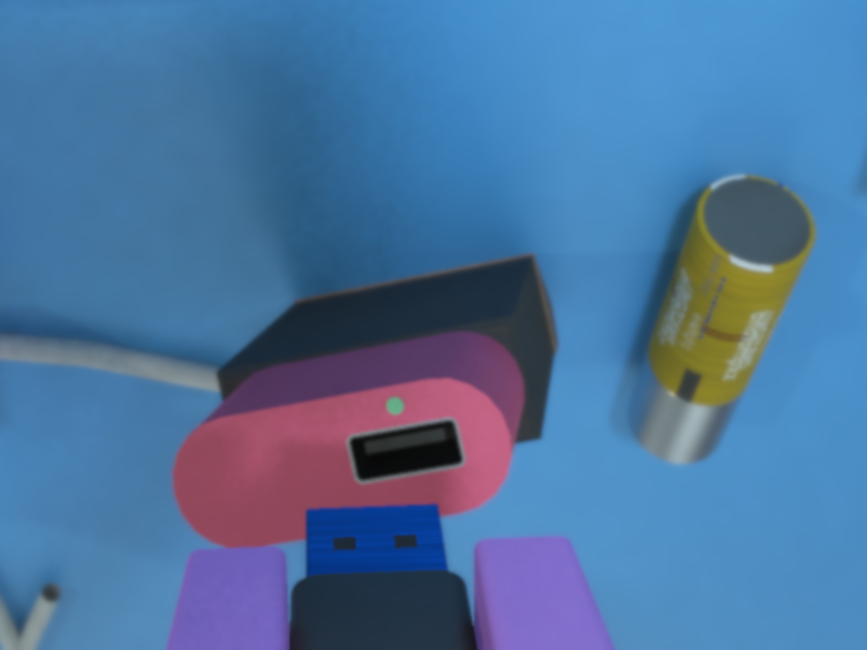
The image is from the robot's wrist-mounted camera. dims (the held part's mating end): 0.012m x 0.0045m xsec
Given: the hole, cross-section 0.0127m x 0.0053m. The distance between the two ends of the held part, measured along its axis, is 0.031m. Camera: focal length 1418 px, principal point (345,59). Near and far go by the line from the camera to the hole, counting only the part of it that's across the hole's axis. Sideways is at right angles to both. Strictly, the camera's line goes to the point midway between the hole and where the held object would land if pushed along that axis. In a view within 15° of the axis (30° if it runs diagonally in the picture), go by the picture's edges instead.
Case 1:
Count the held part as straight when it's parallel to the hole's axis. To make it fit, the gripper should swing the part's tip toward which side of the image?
Right

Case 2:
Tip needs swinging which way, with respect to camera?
Away from the camera.

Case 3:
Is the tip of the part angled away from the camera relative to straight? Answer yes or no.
no

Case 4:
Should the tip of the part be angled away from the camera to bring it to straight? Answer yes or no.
yes

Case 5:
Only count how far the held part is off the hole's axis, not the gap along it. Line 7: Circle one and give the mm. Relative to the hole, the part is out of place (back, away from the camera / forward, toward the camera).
Forward, toward the camera, 5 mm

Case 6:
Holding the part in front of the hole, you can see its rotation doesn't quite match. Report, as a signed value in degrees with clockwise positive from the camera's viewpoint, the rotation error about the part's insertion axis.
+13 degrees
